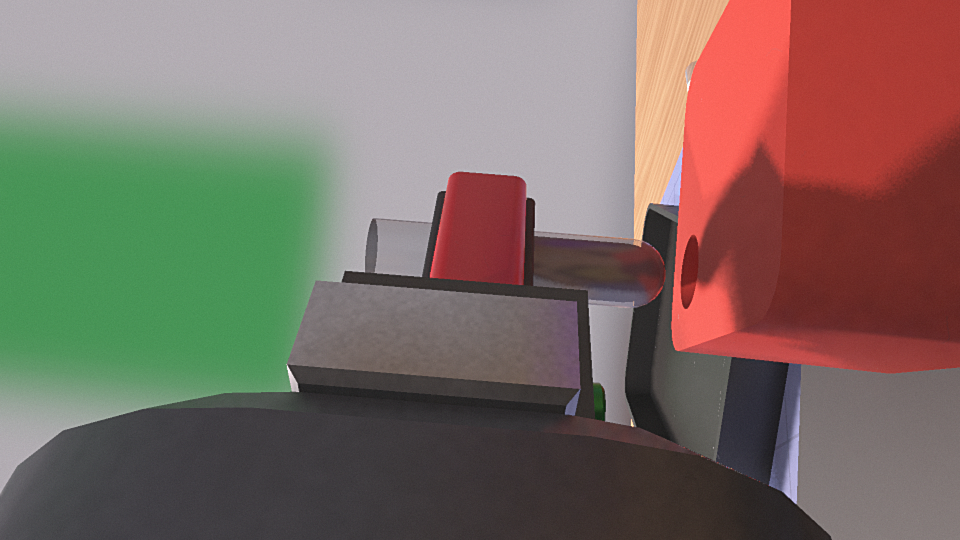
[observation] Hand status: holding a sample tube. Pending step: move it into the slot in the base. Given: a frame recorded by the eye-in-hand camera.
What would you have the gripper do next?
Swing the sample tube's tail end 2.6° further from the camera, pivoting on its tip. Shift the sample tube 1 mm toward the top of the picture and 3 mm further from the camera. Then push it straight in.

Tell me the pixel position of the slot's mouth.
[689, 271]

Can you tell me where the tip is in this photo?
[663, 276]

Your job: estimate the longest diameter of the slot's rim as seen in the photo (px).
75

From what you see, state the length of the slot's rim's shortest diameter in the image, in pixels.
16

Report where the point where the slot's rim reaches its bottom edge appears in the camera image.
[685, 309]

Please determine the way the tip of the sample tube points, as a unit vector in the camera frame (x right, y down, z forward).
[1.00, 0.08, -0.01]

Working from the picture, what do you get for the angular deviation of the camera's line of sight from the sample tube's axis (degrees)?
77.1

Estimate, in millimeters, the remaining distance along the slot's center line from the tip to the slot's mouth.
4 mm

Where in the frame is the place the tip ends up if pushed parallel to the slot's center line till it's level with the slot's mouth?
[692, 278]

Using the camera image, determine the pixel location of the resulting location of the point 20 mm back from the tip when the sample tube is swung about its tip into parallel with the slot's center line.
[534, 262]
